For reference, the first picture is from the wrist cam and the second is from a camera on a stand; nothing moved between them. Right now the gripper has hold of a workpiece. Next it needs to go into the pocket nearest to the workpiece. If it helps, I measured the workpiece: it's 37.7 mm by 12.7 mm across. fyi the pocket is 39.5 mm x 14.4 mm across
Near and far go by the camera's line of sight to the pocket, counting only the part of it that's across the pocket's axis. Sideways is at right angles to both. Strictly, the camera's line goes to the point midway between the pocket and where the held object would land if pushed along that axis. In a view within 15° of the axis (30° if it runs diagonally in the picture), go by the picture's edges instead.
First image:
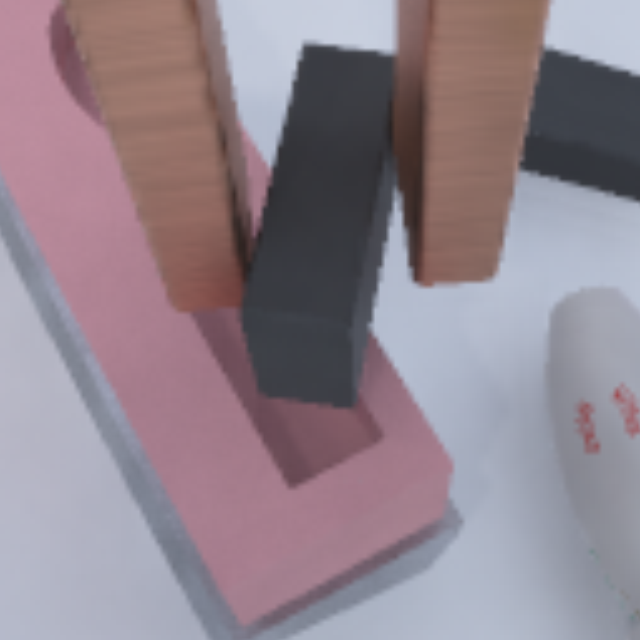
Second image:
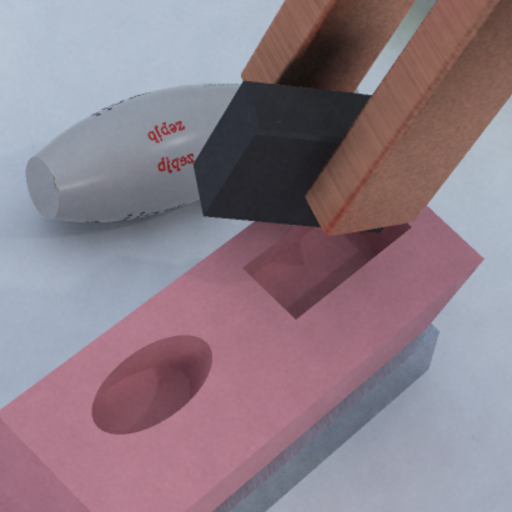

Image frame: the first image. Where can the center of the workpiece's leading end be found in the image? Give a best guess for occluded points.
[333, 275]
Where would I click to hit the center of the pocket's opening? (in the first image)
[267, 344]
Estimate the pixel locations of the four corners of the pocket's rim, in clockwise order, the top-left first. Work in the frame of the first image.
[158, 257], [248, 211], [386, 438], [290, 490]
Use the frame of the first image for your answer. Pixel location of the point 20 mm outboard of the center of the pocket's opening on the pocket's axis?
[254, 280]
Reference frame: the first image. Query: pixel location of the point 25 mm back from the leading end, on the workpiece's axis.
[326, 183]
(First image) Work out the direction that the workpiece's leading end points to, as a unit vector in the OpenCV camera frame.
[0.00, 0.25, 0.97]
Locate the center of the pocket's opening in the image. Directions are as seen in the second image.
[328, 247]
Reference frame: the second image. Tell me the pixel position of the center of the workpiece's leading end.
[285, 200]
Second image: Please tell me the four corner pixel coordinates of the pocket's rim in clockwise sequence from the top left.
[242, 267], [360, 178], [411, 227], [295, 319]
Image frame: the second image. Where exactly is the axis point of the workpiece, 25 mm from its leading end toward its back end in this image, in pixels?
[338, 122]
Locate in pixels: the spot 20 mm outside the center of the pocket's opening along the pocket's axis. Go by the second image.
[372, 187]
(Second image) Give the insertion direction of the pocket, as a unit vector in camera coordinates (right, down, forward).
[-0.27, 0.55, 0.79]
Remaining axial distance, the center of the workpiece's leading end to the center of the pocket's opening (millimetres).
4.0 mm
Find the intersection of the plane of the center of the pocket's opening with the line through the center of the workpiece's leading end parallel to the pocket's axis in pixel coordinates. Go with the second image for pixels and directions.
[277, 212]
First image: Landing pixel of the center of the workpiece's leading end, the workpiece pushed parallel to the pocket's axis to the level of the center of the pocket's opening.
[334, 288]
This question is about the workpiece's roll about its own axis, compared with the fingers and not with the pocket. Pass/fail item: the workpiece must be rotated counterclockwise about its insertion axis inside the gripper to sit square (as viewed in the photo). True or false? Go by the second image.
True
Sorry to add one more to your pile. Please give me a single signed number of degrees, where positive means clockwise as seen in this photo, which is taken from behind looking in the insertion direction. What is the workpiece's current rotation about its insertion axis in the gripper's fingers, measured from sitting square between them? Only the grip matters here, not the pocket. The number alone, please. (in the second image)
16
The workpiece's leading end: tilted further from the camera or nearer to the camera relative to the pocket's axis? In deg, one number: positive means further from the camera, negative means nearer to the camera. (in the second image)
0
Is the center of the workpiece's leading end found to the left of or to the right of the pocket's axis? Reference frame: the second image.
left
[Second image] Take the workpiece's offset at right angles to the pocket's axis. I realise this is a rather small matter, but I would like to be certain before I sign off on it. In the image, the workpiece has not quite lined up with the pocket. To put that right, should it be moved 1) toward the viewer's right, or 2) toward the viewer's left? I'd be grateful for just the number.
1
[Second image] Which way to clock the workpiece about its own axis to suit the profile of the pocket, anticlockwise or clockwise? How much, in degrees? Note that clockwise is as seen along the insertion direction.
anticlockwise, 39°
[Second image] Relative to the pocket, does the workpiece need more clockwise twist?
No.
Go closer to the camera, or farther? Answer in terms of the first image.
Closer.
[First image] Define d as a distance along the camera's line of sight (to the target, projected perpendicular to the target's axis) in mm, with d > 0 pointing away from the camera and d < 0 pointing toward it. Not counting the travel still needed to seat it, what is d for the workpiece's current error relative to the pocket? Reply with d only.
6.9
